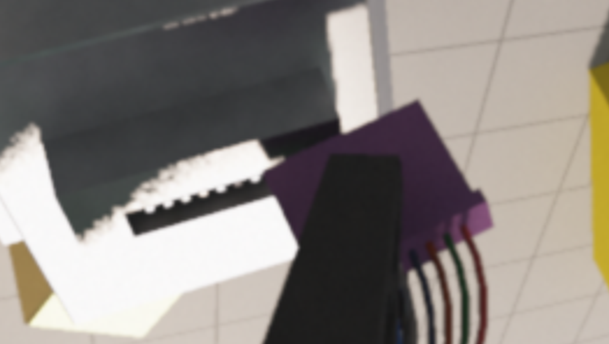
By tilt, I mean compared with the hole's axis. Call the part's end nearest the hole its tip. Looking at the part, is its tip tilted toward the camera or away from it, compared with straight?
away
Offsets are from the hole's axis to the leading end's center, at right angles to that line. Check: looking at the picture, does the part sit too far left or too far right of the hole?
Too far right
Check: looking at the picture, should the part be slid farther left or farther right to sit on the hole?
Farther left
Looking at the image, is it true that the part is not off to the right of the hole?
No
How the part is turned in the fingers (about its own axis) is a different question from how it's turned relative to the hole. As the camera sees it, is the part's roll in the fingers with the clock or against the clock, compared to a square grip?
against the clock
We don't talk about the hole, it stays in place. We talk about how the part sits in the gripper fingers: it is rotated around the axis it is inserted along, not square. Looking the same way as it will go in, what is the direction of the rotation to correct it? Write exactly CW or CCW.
CW
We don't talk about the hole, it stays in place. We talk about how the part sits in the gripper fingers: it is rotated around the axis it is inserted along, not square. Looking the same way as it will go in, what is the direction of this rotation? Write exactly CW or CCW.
CCW
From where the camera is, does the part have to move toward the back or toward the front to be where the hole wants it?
back
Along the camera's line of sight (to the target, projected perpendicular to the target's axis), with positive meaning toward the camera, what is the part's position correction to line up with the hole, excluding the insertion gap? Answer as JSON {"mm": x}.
{"mm": -3.4}
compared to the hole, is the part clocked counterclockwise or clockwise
counterclockwise
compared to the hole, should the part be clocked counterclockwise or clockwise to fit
clockwise
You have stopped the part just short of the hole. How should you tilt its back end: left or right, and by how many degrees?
Left, 4°
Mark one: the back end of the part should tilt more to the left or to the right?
left
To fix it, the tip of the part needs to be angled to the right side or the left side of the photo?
It needs to be angled to the right side.
